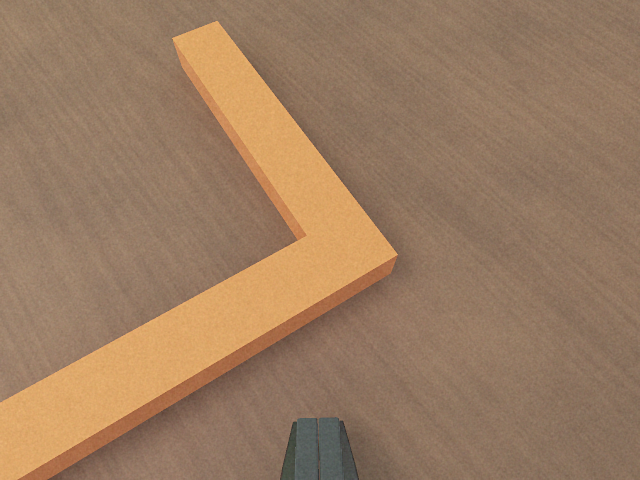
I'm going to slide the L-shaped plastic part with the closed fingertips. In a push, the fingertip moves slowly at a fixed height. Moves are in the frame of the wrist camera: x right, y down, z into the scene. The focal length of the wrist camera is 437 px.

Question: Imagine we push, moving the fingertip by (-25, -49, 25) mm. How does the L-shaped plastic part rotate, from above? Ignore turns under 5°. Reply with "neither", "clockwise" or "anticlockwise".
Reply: neither
